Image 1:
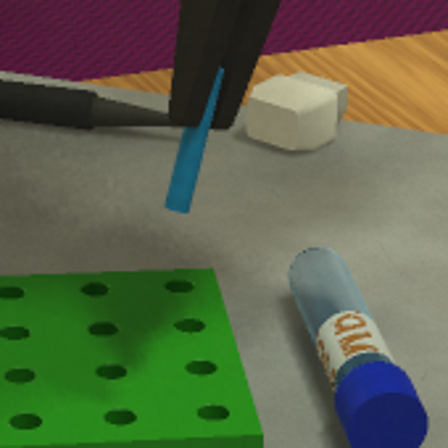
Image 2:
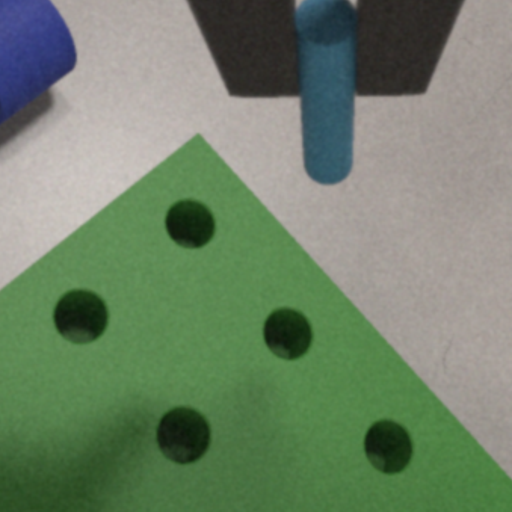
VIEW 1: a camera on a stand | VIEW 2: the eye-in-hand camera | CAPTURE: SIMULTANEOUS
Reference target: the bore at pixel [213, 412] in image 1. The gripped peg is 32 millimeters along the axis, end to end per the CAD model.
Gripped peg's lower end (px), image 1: (176, 210)
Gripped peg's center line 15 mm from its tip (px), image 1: (193, 143)
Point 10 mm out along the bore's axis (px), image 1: (214, 373)
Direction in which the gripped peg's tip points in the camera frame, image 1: [-0.25, 0.95, 0.19]
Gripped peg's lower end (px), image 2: (328, 162)
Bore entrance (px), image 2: (190, 223)
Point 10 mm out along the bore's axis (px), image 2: (209, 199)
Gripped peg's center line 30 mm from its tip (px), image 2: (326, 29)
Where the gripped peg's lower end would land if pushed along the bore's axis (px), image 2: (208, 287)
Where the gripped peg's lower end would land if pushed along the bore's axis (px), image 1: (172, 403)
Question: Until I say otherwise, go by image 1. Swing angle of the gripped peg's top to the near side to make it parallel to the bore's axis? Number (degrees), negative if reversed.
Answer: 17
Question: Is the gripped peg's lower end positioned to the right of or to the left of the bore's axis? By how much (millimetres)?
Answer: Left, 9.2 mm
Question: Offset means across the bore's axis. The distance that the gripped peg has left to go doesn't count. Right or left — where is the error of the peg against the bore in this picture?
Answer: Left
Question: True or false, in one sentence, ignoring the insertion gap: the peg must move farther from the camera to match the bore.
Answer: False, it must not move farther from the camera.
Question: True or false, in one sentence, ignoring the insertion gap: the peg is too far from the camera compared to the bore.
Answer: True, it is too far from the camera.
